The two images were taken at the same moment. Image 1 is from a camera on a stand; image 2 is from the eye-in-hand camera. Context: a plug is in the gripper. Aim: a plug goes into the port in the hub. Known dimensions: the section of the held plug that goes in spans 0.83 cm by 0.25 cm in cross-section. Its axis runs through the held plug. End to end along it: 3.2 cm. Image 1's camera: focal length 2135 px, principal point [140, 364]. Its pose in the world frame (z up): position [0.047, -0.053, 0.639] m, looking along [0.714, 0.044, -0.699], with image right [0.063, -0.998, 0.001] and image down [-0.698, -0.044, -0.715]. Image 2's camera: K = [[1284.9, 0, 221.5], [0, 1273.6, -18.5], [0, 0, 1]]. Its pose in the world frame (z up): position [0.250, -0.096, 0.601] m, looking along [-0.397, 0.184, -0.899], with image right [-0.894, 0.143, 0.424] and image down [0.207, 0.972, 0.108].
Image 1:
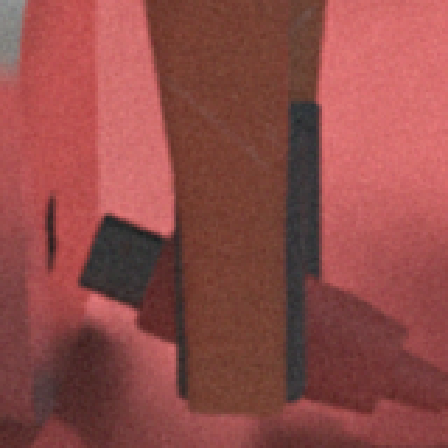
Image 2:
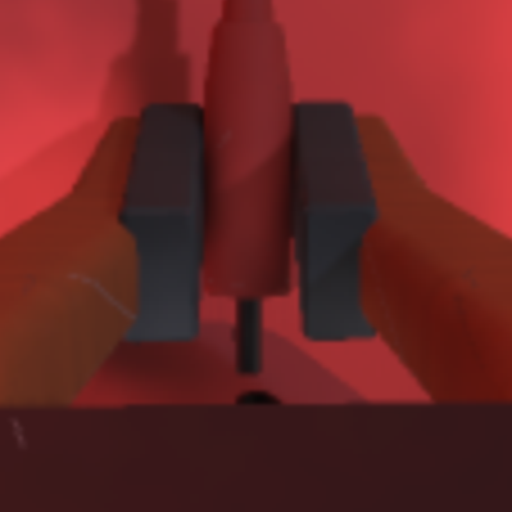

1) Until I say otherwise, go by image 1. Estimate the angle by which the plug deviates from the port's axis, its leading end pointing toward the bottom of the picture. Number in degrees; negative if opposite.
-14

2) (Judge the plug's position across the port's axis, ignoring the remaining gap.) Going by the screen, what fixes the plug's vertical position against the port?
Bring it higher

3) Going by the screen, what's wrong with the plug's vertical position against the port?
It's low

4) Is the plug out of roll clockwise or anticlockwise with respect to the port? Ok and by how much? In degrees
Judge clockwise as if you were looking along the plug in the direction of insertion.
clockwise, 26 degrees

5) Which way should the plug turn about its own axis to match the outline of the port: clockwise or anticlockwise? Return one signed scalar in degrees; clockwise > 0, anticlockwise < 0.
-26

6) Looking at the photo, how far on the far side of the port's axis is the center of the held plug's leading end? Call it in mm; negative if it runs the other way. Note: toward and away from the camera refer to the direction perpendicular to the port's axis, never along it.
2.4

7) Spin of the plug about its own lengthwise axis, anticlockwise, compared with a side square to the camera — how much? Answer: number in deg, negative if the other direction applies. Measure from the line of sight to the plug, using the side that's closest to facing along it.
18

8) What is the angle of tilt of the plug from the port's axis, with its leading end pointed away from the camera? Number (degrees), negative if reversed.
-4

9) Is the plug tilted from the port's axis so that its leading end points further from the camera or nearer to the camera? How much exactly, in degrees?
nearer, 4 degrees
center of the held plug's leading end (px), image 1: [90, 248]
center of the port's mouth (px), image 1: [50, 233]
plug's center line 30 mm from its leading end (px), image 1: [369, 363]
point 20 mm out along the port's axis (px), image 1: [250, 261]
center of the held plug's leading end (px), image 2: [248, 367]
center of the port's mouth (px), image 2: [270, 413]
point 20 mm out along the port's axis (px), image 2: [268, 205]
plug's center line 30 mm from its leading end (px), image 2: [247, 49]
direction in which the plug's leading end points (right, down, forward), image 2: [0.00, 0.99, -0.13]
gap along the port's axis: 3.8 mm
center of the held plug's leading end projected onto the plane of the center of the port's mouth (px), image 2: [248, 405]
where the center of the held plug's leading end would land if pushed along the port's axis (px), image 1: [54, 243]
